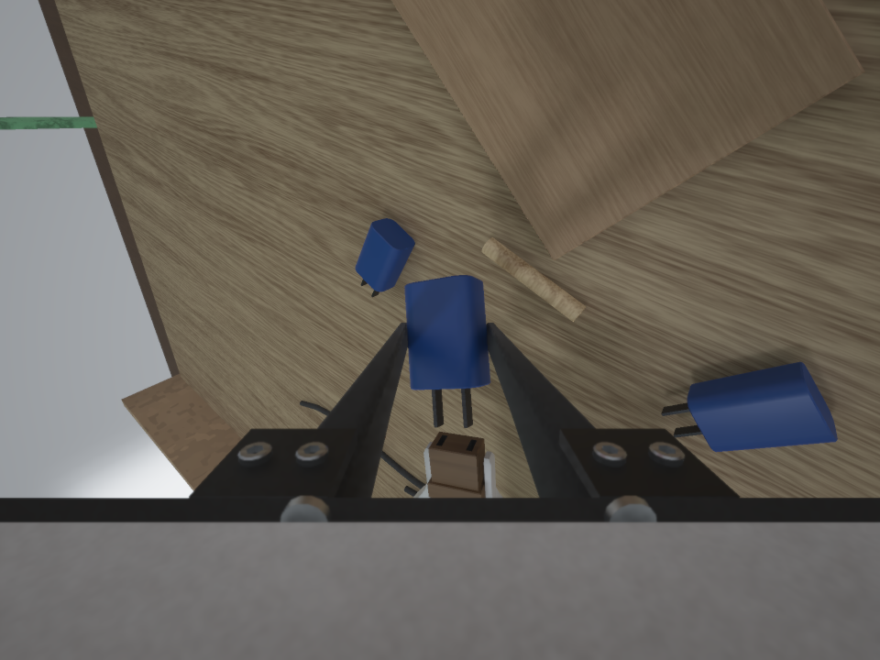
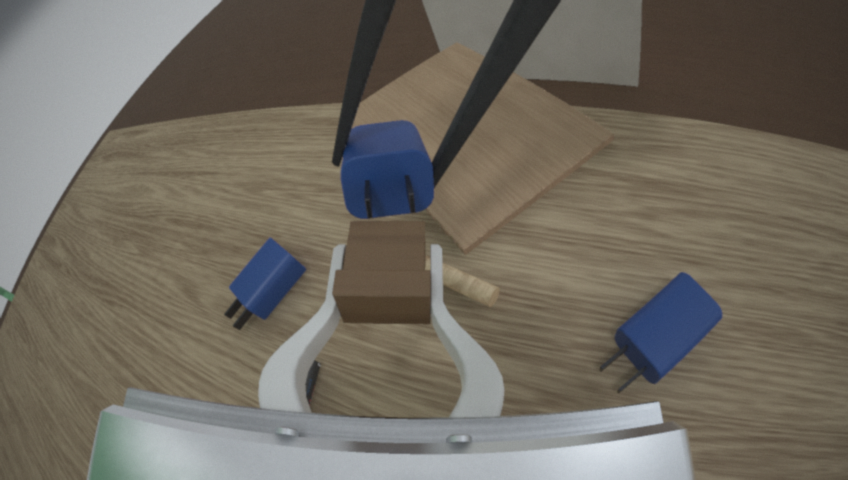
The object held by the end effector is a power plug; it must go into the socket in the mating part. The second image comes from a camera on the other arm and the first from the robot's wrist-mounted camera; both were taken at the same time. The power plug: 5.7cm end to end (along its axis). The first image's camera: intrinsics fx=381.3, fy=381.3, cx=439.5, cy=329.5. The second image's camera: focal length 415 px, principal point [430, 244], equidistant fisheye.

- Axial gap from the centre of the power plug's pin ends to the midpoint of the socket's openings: 9 mm
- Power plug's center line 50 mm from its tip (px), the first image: [445, 301]
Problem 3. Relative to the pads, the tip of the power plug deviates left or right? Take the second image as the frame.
Right
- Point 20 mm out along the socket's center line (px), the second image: [393, 183]
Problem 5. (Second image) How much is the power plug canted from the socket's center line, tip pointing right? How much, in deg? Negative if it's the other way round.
5
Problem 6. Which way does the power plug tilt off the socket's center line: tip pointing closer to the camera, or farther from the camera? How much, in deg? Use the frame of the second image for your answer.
Closer, 23°
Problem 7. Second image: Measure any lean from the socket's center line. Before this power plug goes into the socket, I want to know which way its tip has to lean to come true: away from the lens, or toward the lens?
Away from the lens
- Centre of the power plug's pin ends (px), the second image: [390, 206]
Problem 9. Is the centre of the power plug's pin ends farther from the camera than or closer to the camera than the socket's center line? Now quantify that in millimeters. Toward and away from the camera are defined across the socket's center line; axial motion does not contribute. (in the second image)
Closer, 2 mm
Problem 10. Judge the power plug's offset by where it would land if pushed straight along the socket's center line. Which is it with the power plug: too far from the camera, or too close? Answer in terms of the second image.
Too close to the camera, 2 mm.
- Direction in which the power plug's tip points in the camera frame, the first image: [0.07, 0.99, -0.08]
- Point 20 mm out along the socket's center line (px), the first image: [453, 399]
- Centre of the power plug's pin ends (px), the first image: [453, 426]
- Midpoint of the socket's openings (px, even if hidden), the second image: [389, 234]
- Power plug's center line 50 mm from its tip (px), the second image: [384, 153]
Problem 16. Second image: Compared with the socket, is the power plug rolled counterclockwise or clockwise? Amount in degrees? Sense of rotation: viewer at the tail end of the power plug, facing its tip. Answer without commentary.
Clockwise, 2°
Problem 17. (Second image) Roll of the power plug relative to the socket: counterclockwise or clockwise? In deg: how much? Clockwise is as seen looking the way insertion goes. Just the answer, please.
Clockwise, 2°
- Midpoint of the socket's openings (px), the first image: [456, 442]
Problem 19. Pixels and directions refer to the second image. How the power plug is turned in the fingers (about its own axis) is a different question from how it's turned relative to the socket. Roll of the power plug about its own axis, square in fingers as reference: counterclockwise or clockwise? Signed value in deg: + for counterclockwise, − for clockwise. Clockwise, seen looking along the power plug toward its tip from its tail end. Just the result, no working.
-25
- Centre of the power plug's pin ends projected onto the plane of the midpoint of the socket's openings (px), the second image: [388, 230]
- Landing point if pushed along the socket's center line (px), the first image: [455, 445]
